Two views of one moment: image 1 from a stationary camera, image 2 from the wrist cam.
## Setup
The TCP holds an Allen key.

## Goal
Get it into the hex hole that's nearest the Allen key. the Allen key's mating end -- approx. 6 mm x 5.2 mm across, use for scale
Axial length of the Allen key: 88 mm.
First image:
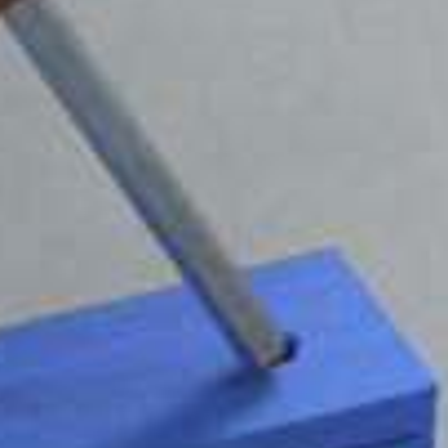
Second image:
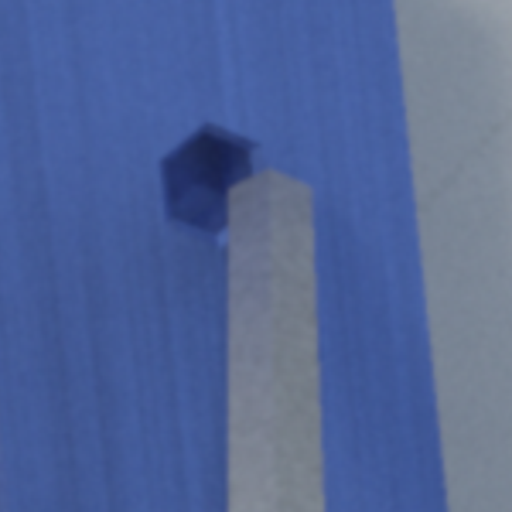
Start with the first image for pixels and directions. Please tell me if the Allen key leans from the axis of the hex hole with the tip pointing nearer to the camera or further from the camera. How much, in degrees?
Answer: 10° nearer

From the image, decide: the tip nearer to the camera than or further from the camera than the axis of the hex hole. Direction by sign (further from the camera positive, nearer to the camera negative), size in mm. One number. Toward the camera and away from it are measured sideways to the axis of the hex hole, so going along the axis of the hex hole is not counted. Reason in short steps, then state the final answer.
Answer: The first image: tip at [267, 354], hex hole at [269, 347]
The second image: tip at [270, 204], hex hole at [214, 184]
Let g be the gap along the axis, d the offset away from the first image's camera, and s the offset to the right in the first image
s ≈ -0.2 mm
In the first image it looks -0.9 mm out along the axis: 0.79 g + 0.61 d = -0.9
In the second image it looks 3.8 mm out along the axis: 0.36 g - 0.93 d + 0.02 s = 3.8
Solving: g = 1.6 mm, d = -3.5 mm
So: -3.5

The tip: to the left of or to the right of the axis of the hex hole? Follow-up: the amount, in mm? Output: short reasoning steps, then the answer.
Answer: Tip at [267, 354], hex hole at [269, 347]
Gap along the axis ≈ 1.5 mm
Pushed straight in, it lands at [267, 365]
Its miss has a component of 1.8 px to the left
Scale that way ≈ 8.53 px/mm
Offset = 1.8 / 8.53 = 0.2 mm
So: 0.2 mm left
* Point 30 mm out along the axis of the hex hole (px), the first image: [276, 133]
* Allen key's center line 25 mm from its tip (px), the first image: [151, 187]
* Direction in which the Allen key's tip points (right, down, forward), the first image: [0.55, 0.76, 0.36]
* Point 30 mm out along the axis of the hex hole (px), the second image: [402, 234]
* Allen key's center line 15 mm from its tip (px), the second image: [273, 351]
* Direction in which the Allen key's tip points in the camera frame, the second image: [-0.05, -0.44, 0.89]
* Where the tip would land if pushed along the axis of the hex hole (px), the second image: [261, 202]
